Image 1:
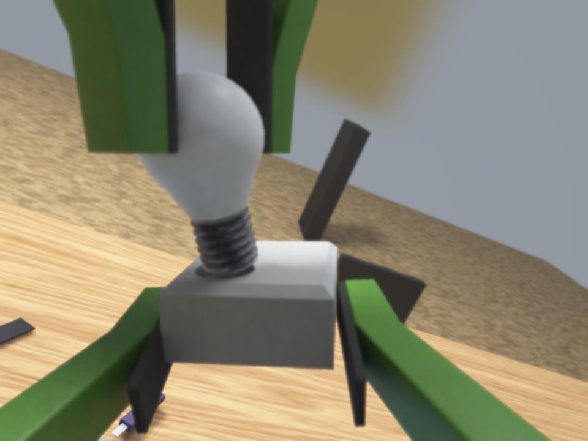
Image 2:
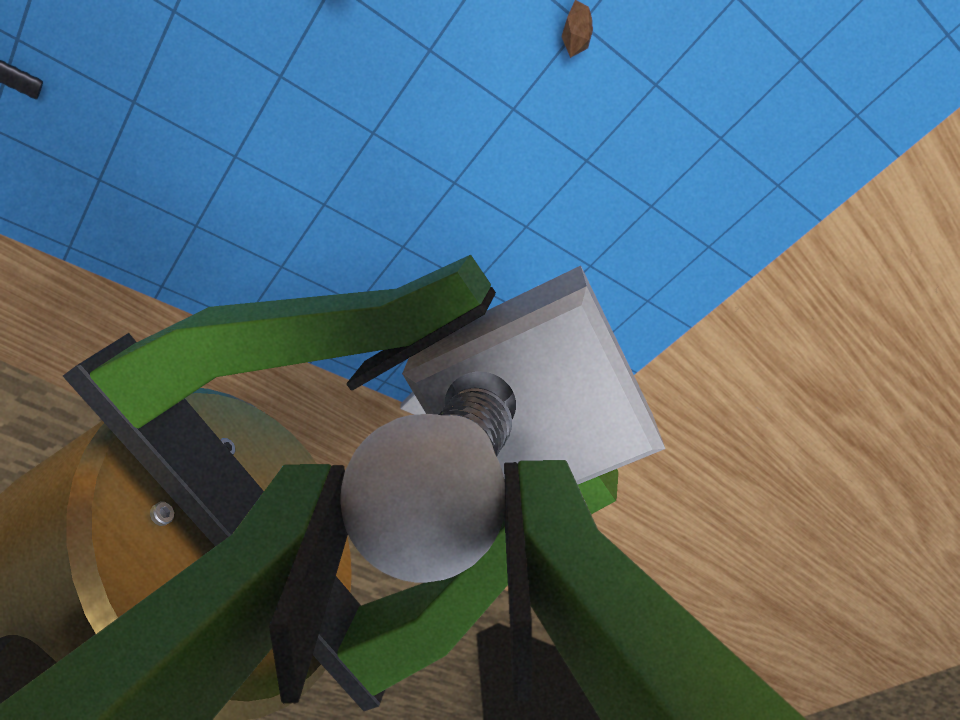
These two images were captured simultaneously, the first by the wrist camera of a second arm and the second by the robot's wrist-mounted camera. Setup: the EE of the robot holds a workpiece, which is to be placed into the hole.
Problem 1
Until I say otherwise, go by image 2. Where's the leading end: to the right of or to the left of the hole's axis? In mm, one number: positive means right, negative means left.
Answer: 0.3

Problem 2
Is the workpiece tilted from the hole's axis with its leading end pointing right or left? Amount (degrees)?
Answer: Right, 14°

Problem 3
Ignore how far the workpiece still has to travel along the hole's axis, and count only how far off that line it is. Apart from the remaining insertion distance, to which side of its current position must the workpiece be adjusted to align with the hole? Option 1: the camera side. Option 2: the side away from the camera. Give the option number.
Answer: 1

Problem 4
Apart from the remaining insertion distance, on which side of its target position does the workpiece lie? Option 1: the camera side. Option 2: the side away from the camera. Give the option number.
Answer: 2

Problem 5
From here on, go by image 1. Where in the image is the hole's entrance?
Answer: (225, 269)

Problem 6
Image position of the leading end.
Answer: (231, 261)

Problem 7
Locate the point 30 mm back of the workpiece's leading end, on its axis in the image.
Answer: (195, 115)

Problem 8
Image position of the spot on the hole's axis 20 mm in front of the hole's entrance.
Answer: (220, 172)

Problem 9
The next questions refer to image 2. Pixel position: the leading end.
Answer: (480, 418)

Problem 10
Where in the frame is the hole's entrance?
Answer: (480, 404)

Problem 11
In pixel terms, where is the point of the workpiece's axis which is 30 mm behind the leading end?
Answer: (413, 511)

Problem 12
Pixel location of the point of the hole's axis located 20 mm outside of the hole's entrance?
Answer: (471, 462)

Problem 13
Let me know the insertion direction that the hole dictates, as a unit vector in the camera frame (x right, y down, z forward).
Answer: [0.06, -0.36, 0.93]

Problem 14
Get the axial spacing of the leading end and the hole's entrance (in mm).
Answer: 1.9 mm

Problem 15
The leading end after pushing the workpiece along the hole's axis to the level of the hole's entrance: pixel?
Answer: (480, 413)

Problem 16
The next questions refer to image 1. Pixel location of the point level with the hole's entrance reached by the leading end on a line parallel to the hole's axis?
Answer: (231, 270)

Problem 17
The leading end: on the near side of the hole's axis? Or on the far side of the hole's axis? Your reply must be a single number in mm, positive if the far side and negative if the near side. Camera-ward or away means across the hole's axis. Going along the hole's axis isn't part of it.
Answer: -1.1

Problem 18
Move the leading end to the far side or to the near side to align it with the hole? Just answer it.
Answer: Far side

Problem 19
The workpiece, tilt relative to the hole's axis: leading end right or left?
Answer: Right

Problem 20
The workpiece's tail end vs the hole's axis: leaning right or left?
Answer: Left
